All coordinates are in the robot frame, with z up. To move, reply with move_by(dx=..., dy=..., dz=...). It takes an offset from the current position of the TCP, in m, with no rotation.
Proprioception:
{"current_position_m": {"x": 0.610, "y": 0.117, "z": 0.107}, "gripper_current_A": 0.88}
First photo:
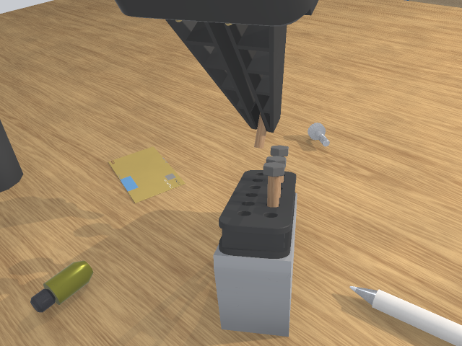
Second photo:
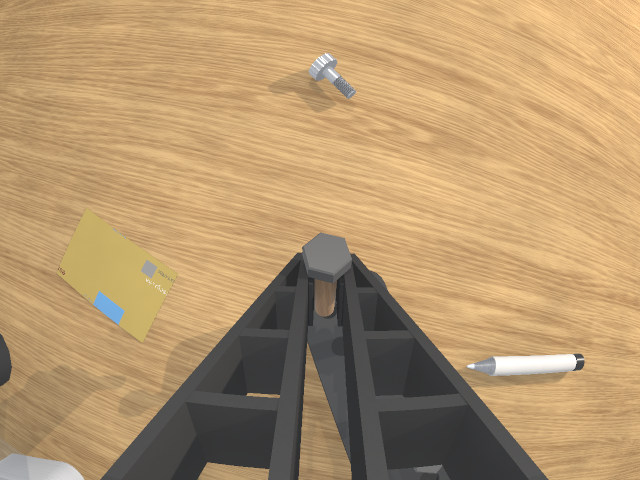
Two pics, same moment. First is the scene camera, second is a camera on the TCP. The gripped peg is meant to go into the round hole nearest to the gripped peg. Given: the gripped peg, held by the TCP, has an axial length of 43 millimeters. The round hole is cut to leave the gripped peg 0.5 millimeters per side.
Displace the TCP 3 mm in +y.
move_by(dx=0.000, dy=0.003, dz=0.000)
